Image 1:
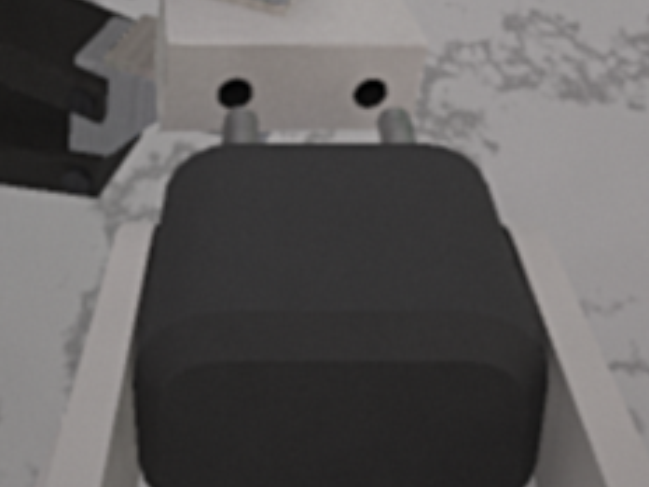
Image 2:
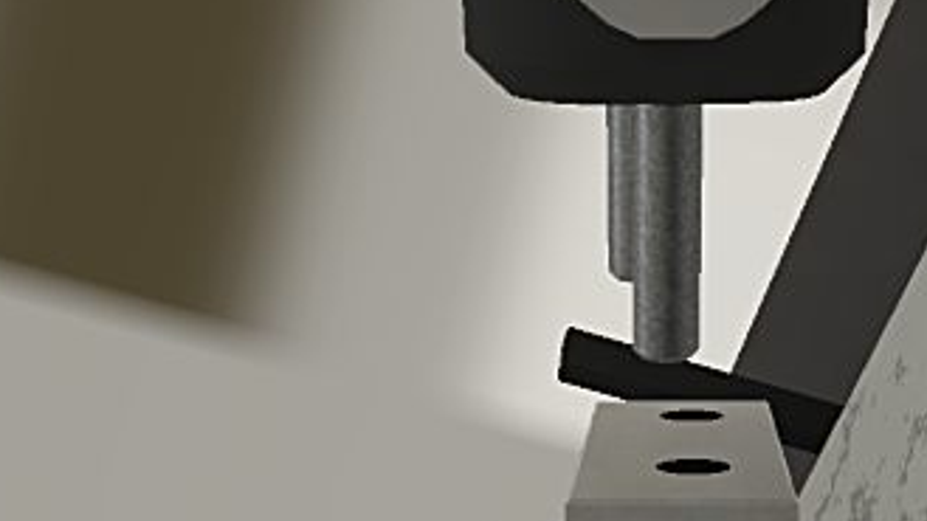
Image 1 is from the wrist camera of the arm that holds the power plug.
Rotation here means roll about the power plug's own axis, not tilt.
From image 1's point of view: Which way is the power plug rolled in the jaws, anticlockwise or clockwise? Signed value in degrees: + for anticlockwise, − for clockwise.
0

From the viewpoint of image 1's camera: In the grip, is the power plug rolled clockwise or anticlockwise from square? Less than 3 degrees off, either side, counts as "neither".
neither

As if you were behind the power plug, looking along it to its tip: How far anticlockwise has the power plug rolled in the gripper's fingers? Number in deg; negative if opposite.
0
